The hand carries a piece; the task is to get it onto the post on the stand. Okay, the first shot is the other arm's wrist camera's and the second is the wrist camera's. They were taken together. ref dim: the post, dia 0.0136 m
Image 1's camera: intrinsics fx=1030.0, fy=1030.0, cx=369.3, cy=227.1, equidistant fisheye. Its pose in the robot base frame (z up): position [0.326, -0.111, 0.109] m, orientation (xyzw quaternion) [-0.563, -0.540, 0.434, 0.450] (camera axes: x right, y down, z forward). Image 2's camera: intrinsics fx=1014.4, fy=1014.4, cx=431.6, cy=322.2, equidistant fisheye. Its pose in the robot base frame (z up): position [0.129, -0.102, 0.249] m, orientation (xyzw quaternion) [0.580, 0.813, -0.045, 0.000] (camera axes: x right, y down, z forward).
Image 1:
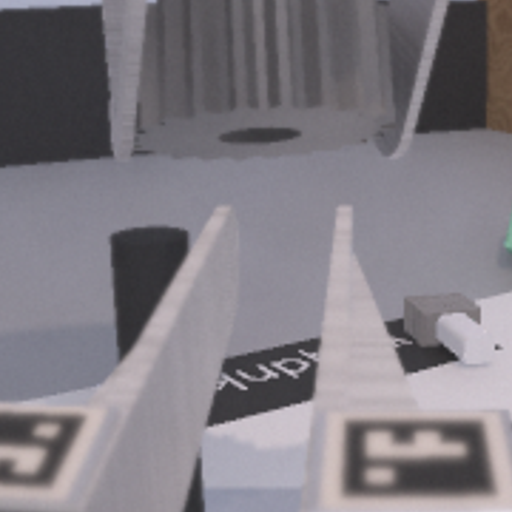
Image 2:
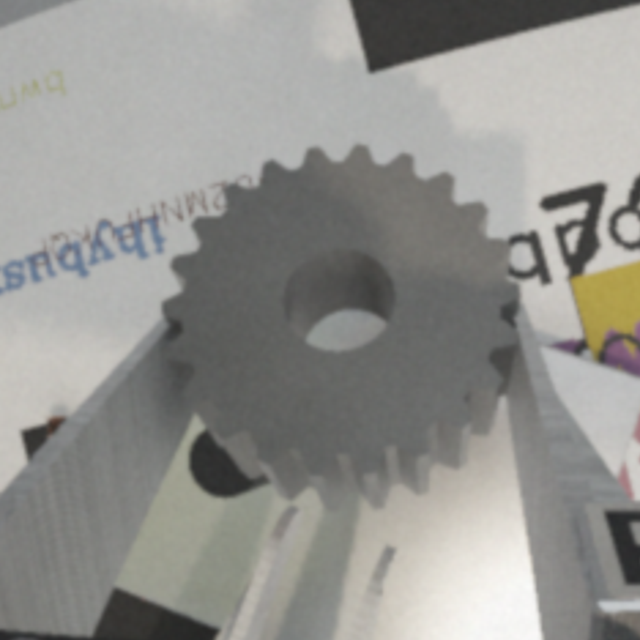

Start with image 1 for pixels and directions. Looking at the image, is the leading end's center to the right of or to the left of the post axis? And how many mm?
20.6 mm right

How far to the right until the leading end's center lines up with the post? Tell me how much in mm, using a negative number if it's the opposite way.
-20.6

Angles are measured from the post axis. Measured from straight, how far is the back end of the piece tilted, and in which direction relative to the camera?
18.5°, away from the camera

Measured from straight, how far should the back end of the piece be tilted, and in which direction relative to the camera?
18.5°, toward the camera

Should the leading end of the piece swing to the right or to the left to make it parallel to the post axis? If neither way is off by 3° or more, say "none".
none

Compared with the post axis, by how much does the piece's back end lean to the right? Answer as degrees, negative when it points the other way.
-1.1

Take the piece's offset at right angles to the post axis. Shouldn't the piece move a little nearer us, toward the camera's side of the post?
Yes

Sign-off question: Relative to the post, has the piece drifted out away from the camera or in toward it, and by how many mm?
Out away from the camera, 23.6 mm

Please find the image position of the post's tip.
(149, 235)

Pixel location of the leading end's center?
(259, 136)

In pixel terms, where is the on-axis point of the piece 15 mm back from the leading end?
(255, 60)

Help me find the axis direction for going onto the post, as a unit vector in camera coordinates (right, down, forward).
[0.00, 0.98, 0.22]

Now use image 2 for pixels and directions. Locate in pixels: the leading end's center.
(351, 355)

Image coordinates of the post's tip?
(223, 461)

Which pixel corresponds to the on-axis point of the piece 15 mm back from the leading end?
(343, 319)

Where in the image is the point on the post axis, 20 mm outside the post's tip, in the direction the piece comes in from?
(192, 468)

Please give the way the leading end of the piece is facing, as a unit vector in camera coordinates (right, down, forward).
[0.00, 0.38, 0.92]

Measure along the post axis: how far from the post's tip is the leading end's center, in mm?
13.3 mm

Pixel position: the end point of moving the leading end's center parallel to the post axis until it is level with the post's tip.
(361, 358)

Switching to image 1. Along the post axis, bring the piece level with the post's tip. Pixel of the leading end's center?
(261, 204)

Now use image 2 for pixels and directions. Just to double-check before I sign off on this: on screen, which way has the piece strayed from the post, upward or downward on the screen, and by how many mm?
Upward, 18.7 mm

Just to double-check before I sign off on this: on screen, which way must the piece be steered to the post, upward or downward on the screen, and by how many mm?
Downward, 18.7 mm

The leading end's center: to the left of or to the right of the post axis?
Right
